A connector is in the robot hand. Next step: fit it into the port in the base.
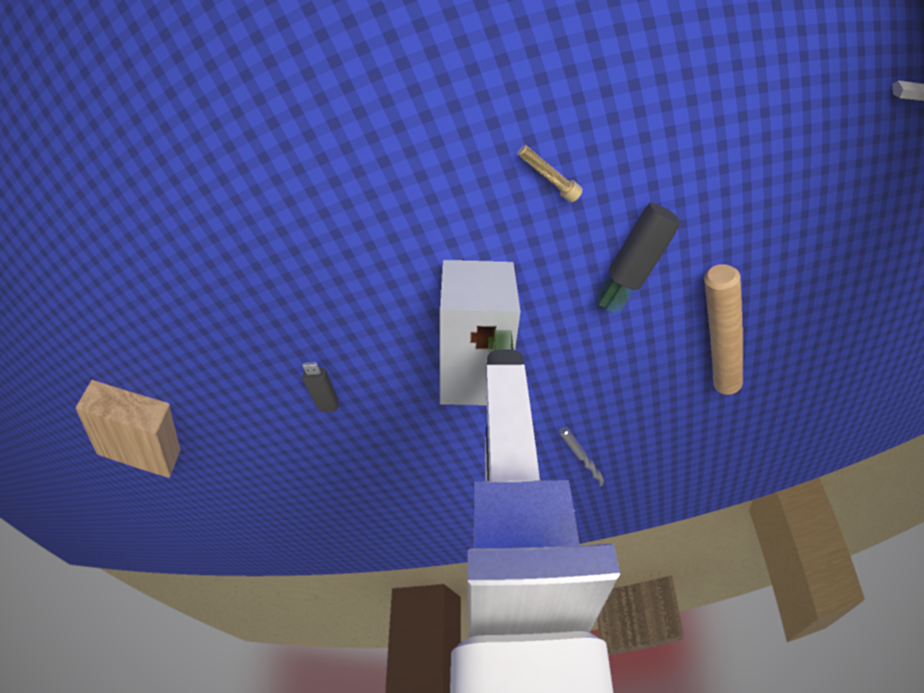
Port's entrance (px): (485, 337)
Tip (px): (502, 342)
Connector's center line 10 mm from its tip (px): (503, 357)
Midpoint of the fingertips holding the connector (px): (503, 409)
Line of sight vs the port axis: 42 degrees
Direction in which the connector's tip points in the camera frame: [0.01, -0.57, 0.82]
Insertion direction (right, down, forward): [0.00, -0.69, 0.73]
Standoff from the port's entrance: 2.6 mm
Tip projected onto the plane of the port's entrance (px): (502, 337)
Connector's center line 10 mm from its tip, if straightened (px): (504, 360)

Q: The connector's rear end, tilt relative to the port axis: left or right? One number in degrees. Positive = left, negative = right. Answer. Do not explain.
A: 0

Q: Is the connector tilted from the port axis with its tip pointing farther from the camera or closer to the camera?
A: Farther

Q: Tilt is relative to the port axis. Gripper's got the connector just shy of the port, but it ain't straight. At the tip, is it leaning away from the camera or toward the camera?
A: Away
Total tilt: 8 degrees
